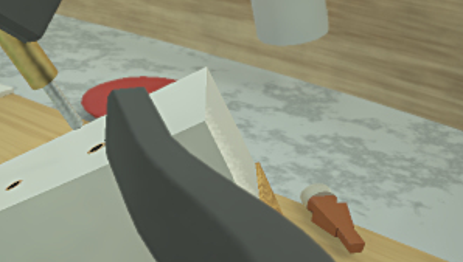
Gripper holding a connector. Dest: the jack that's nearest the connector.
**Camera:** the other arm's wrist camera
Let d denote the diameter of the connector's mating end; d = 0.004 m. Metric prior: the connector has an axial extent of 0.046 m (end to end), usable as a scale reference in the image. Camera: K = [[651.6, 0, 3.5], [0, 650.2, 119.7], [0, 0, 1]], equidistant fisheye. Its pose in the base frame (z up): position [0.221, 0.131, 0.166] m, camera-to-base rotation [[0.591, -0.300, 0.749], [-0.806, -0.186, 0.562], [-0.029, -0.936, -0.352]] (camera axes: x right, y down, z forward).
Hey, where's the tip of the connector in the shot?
(78, 126)
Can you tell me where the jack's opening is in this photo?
(96, 148)
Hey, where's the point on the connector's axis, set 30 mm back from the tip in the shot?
(21, 47)
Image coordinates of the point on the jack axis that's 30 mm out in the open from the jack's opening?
(46, 61)
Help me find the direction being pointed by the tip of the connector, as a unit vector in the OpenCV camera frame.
[0.57, 0.75, 0.33]
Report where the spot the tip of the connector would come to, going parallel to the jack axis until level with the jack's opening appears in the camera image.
(92, 150)
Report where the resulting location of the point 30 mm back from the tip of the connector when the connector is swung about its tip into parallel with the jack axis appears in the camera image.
(27, 39)
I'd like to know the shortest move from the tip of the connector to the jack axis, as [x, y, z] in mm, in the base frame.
[1.1, -0.8, 0.6]
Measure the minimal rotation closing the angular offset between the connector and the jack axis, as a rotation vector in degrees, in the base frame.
[-2, 10, -6]
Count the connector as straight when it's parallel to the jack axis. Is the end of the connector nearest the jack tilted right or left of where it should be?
right
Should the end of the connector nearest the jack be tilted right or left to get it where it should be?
left
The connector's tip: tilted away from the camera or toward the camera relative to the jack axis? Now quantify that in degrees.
Away, 11°
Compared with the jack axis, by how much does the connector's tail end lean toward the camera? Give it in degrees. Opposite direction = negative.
11
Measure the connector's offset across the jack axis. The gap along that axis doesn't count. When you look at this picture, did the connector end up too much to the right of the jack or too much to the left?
left
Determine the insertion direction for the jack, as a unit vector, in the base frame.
[0.16, -0.48, -0.86]
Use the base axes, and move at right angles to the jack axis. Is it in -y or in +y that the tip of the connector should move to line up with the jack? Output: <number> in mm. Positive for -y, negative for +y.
0.8
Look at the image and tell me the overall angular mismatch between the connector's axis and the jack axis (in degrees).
12°
